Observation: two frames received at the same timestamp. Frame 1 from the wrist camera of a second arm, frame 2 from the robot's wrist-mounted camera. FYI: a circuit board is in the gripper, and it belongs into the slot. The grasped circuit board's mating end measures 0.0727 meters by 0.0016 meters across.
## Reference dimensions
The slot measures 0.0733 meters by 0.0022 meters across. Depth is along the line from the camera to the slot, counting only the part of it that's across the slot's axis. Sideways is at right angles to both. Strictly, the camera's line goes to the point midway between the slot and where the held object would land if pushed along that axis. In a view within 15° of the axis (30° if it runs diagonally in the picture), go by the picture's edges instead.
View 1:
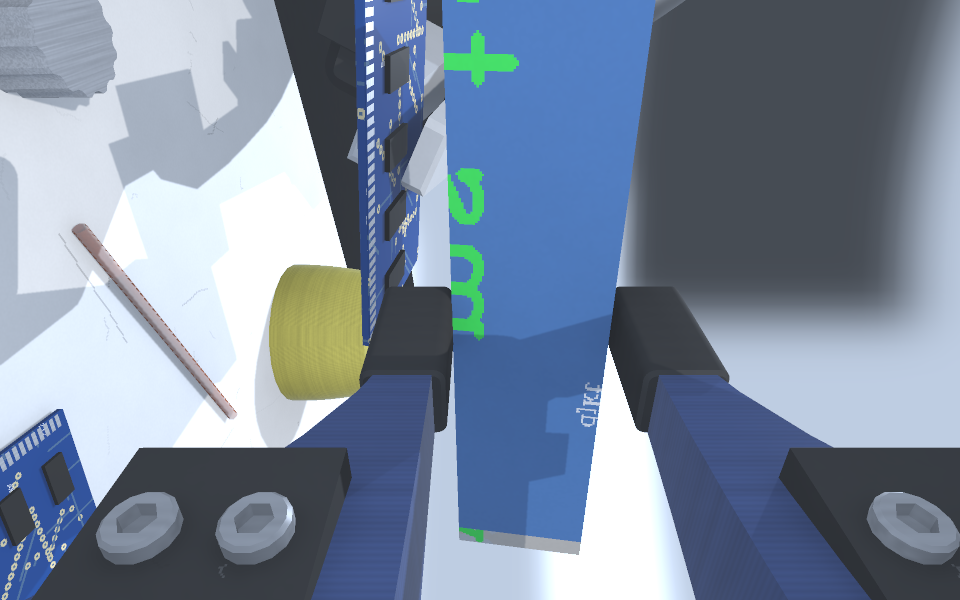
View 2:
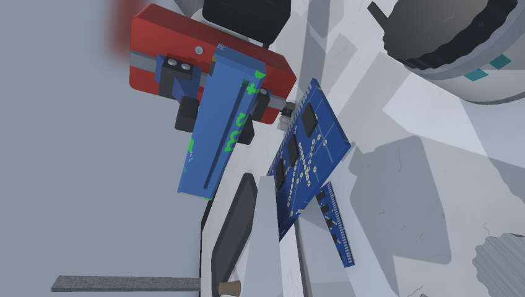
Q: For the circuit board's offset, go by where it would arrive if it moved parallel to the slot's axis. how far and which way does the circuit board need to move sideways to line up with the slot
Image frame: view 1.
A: 29.0 mm right
